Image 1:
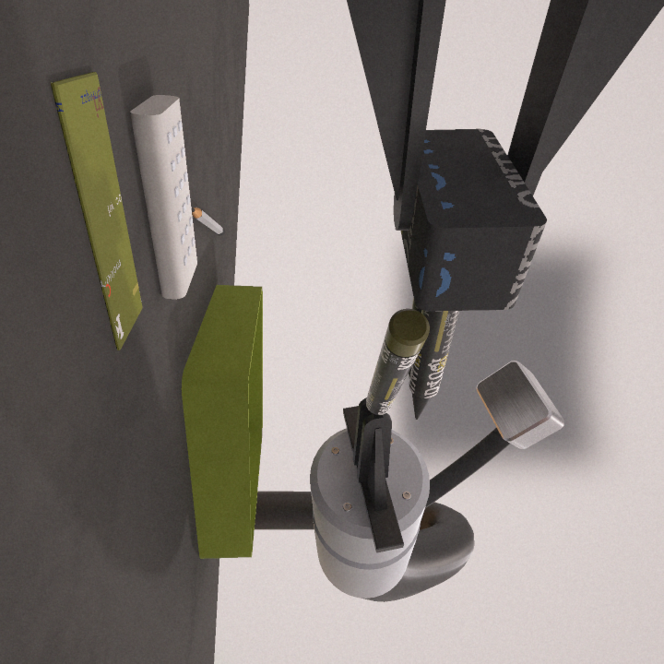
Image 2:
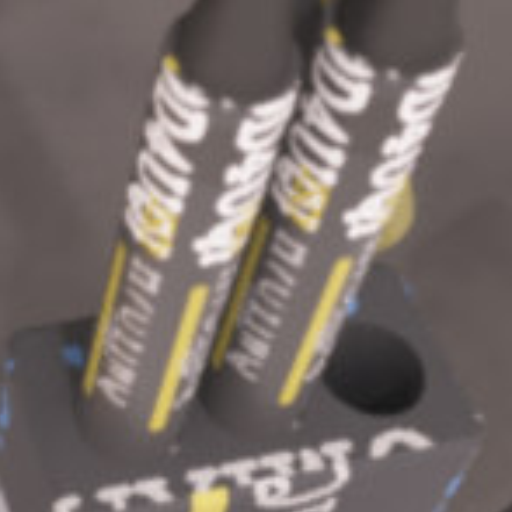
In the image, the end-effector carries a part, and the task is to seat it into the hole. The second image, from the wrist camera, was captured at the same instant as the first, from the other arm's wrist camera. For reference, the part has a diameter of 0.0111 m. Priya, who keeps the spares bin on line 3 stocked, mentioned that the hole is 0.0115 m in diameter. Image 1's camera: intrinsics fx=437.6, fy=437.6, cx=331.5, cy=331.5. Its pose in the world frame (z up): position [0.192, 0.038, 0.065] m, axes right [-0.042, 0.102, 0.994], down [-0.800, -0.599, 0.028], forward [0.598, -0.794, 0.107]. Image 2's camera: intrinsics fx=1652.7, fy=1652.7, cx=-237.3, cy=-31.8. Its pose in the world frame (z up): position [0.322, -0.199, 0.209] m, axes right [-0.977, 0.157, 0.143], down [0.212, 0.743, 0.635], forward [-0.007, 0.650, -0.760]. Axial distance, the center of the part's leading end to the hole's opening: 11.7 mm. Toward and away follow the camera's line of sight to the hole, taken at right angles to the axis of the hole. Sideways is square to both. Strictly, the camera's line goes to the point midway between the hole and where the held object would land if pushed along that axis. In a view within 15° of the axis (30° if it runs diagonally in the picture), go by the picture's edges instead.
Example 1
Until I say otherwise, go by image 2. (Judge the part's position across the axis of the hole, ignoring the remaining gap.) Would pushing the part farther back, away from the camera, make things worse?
Yes
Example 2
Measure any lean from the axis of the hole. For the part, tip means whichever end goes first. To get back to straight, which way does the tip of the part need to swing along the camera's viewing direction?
Toward the camera
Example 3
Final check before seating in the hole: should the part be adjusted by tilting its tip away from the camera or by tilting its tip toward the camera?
It should be adjusted by tilting its tip 13° toward the camera.
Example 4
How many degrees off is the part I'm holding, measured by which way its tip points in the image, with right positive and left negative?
15°
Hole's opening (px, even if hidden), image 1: (463, 287)
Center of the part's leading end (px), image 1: (409, 325)
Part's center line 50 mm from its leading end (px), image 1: (387, 380)
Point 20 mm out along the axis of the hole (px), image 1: (449, 341)
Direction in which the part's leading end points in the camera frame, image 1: [0.01, -0.40, -0.92]
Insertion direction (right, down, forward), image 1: [-0.02, -0.69, -0.72]
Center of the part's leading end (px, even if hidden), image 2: (360, 212)
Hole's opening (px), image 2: (370, 368)
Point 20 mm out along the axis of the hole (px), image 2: (420, 267)
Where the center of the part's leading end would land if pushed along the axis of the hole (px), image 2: (335, 271)
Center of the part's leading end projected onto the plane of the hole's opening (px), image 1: (414, 292)
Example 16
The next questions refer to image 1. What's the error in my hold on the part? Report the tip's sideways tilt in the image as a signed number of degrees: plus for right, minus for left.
7°
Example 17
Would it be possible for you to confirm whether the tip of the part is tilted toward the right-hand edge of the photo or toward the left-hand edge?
It is tilted toward the right-hand edge.
